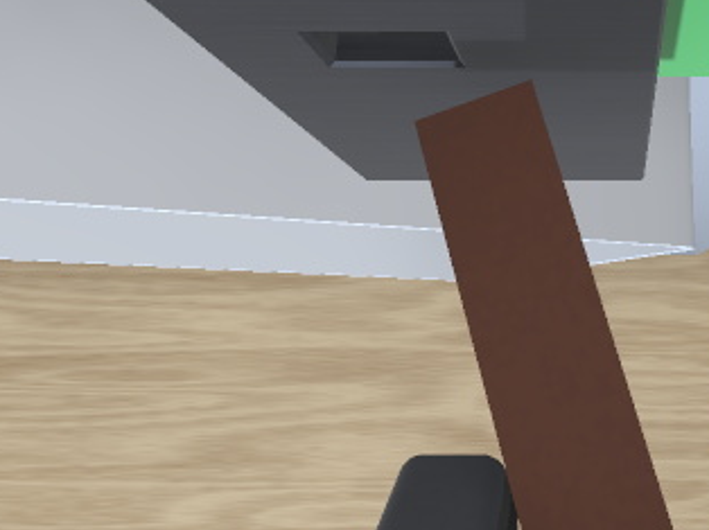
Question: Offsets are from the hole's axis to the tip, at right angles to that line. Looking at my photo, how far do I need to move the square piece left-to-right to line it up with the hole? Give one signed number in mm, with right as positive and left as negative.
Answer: -8.4 mm
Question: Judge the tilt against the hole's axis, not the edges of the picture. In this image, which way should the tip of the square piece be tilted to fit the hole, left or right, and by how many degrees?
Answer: Right, 19 degrees
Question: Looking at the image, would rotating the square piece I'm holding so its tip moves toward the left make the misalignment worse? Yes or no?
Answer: Yes
